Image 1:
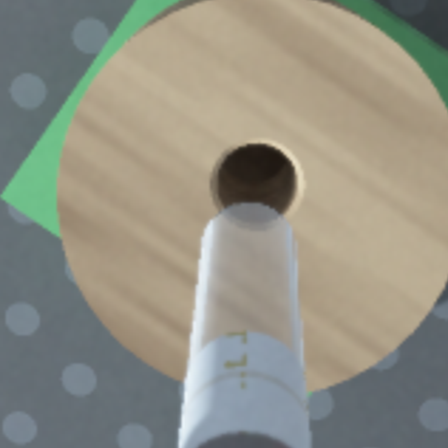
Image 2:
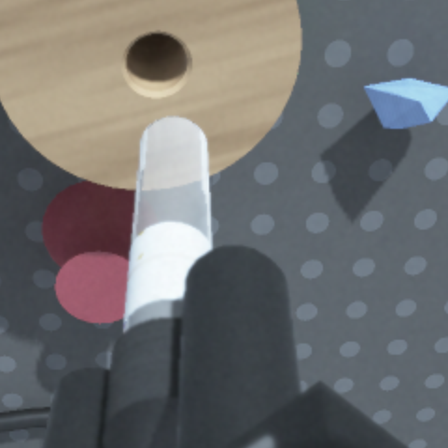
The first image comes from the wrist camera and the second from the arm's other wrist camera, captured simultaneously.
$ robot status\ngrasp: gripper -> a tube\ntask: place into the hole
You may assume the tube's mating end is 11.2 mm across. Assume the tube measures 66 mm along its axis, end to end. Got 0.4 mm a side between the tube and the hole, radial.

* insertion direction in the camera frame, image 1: [0.00, -0.02, 1.00]
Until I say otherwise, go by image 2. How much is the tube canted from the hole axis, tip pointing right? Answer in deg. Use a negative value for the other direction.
5
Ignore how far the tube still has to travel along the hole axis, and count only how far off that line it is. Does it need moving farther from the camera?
Yes.
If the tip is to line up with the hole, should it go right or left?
left
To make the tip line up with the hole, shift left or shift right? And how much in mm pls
1 mm left
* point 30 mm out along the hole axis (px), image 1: [261, 239]
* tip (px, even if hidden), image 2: [173, 145]
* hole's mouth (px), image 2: [157, 65]
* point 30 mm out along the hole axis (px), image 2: [171, 156]
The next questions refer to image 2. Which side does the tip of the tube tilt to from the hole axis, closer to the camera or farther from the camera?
farther
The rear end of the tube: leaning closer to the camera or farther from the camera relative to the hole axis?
closer
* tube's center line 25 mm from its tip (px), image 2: [172, 228]
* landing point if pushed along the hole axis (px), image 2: [159, 57]
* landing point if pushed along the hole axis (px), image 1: [247, 189]
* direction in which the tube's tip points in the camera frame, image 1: [0.02, -0.18, 0.98]
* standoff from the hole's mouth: 29 mm
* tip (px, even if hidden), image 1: [249, 243]
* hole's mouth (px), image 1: [257, 184]
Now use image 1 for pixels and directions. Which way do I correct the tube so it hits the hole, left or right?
right
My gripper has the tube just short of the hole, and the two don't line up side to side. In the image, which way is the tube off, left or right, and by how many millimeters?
Left, 1 mm
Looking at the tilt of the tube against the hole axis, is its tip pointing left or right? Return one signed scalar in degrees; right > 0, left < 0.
1
